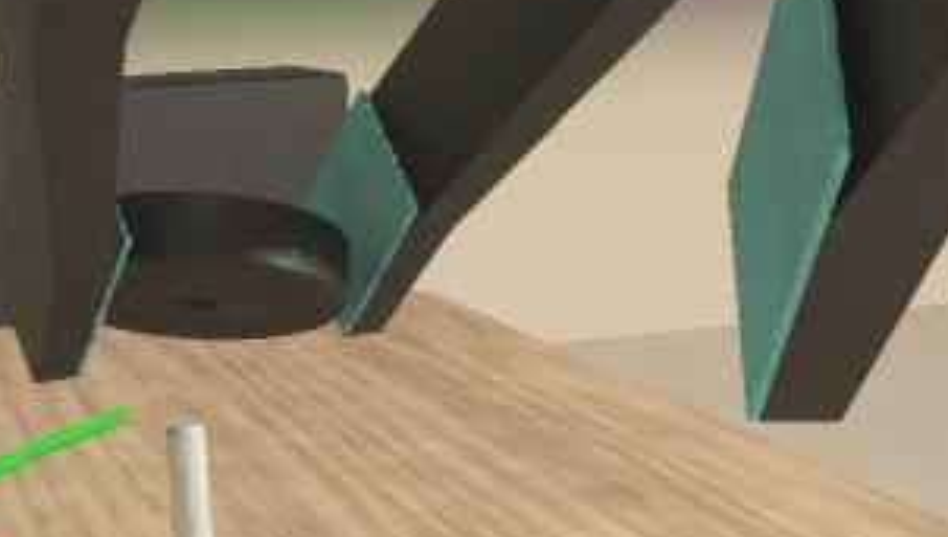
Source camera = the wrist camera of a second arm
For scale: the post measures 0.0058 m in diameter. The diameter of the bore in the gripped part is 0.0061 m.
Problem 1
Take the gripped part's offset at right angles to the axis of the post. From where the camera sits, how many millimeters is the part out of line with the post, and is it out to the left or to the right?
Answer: 3.5 mm, to the right
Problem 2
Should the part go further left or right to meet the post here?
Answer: left
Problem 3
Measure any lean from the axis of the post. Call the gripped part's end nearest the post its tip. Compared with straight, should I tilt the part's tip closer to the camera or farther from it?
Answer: Farther from the camera.
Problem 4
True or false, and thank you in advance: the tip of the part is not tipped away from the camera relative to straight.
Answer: True
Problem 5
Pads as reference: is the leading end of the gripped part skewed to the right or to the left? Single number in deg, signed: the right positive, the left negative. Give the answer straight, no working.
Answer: -16
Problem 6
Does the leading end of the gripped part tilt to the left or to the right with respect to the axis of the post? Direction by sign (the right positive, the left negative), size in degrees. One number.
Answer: -6
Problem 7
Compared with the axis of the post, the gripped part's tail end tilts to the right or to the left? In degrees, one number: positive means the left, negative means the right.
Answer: -6
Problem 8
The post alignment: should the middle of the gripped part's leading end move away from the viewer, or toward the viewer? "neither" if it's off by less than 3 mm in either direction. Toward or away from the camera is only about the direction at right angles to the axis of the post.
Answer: Toward
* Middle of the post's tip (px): [184, 425]
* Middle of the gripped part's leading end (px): [198, 303]
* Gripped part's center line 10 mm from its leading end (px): [201, 241]
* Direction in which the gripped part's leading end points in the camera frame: [-0.03, 0.99, -0.11]
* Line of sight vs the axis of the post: 78 degrees
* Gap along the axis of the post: 15.0 mm
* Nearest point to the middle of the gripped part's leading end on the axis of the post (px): [176, 324]
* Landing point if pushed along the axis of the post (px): [205, 399]
